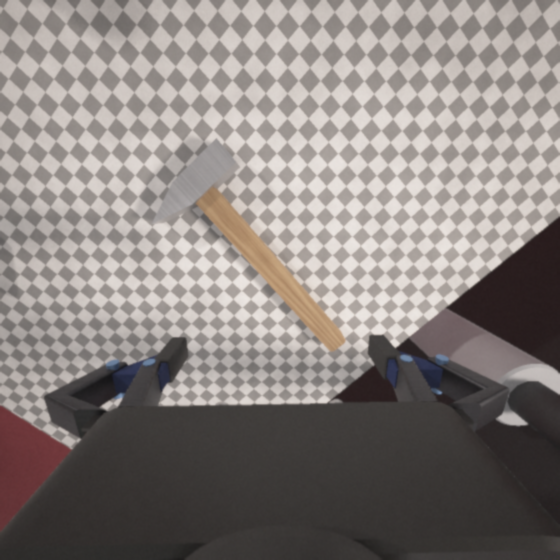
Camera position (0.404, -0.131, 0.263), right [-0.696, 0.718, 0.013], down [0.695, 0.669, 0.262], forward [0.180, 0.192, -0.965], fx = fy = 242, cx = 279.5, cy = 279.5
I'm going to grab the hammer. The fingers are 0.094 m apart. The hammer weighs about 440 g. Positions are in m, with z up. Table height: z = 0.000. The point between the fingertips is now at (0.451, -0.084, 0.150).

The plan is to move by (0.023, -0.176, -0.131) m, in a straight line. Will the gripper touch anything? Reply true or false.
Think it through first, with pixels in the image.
Path of the gripper's tip: (278, 345) to (122, 169)
Height above the table: 0.150 m to 0.019 m
After 0.212 m, a finger hits the hammer at (186, 168).
Answer: true

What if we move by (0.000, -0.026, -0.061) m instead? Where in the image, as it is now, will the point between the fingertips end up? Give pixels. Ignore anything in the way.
(253, 281)

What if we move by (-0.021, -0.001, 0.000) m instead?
(306, 317)
